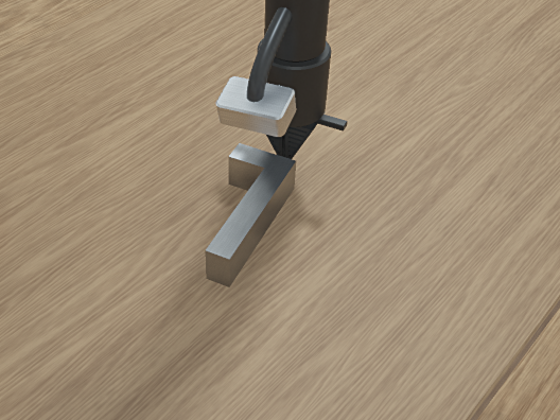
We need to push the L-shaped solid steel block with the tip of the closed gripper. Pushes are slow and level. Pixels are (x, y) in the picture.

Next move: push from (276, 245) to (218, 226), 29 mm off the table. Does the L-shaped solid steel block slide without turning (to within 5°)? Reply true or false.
false
